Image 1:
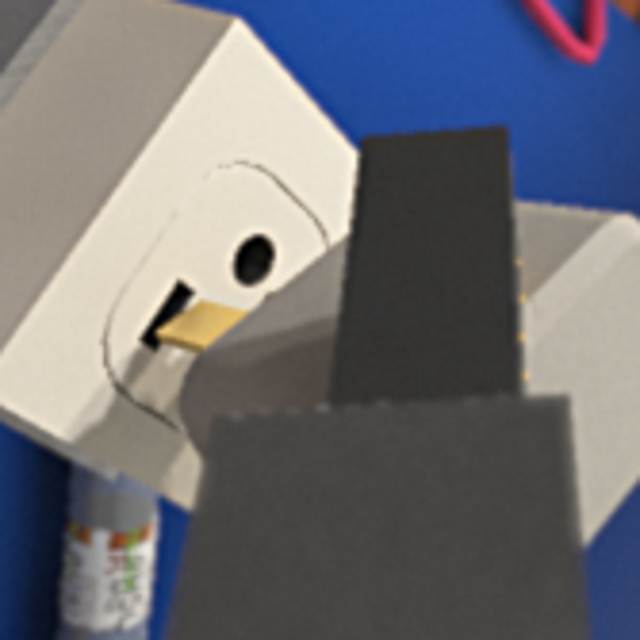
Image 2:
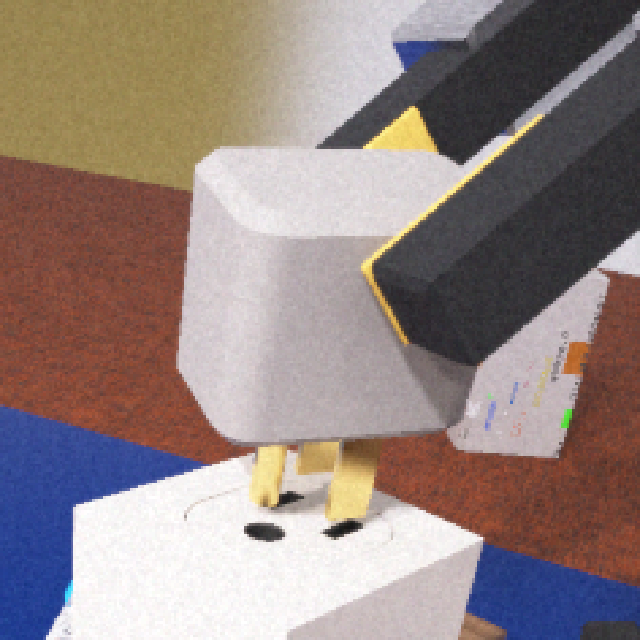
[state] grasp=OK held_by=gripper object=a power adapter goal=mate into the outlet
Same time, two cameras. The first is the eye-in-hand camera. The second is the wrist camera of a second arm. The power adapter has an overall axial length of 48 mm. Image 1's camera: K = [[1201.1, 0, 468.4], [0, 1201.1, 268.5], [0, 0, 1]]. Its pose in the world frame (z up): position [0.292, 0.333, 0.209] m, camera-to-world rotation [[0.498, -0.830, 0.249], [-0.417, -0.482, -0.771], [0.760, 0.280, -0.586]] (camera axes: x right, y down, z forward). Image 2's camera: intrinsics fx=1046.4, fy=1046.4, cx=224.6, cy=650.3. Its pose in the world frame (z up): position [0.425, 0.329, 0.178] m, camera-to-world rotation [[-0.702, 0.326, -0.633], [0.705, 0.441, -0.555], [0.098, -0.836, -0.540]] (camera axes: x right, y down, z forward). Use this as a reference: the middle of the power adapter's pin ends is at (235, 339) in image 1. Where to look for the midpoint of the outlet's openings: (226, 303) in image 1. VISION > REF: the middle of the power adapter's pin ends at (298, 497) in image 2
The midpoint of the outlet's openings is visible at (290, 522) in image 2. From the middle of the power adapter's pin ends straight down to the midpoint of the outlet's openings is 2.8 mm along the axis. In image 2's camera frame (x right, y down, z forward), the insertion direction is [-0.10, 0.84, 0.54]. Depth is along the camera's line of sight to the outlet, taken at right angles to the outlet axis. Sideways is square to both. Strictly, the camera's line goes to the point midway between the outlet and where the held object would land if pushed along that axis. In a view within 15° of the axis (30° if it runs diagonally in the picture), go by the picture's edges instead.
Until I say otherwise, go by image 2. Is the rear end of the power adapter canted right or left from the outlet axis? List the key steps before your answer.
Tip at (298, 497)
30 mm back along its center line: (333, 314)
If it were straight, that would be at (327, 301)
The difference has a component of 7.9 px right
At about 7.23 px/mm, that's 7.9 / 7.23 = 1.1 mm
Its rear end leans asin(1.1 / 30) = 2° that way, so its tip points left
So: right

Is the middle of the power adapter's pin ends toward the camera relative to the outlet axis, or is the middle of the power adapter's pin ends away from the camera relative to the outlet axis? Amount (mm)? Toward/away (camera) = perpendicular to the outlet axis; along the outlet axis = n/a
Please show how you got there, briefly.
Image 2: tip at (298, 497), outlet at (290, 522)
Image 1: tip at (235, 339), outlet at (226, 303)
Let g be the gap along the axis, d the offset away from image 2's camera, and s the offset to the right in image 2
s ≈ 0.6 mm
In image 2 it looks 4.0 mm out along the axis: 0.9 g + 0.43 d = 4.0
In image 1 it looks 3.3 mm across the axis (down is positive): 0.88 d + 0.47 s = 3.3
Solving: g = 2.8 mm, d = 3.4 mm
So: 3.4 mm away

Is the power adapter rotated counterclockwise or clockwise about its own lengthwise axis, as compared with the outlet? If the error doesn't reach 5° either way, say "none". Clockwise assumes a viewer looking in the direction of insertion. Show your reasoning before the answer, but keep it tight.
Across its tip, its midline runs from (249, 501) to (345, 492)
Matched to the outlet, that would run from (261, 514) to (332, 480)
So it's rolled about 26° clockwise
So: clockwise

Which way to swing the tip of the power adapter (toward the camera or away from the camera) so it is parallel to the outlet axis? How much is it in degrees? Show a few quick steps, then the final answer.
If it were straight, the power adapter would be seen about 66° from end-on
It's seen about 57° from end-on
Its rear end leans 66 - 57 = 9° toward the camera, so its tip points away from the camera
So: 9° toward

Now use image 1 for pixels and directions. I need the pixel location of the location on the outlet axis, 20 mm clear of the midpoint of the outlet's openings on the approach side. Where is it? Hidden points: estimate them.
(349, 359)

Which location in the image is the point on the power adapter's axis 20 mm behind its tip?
(356, 372)

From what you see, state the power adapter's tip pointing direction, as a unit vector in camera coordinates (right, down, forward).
[-0.75, -0.13, 0.65]

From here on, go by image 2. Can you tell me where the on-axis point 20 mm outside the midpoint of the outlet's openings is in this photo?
(308, 397)

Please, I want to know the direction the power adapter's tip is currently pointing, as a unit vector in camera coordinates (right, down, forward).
[-0.11, 0.74, 0.67]

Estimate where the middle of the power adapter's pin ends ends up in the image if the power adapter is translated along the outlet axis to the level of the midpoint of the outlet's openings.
(295, 513)

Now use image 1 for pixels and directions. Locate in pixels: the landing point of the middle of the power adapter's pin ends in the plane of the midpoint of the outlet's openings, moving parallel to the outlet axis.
(219, 332)
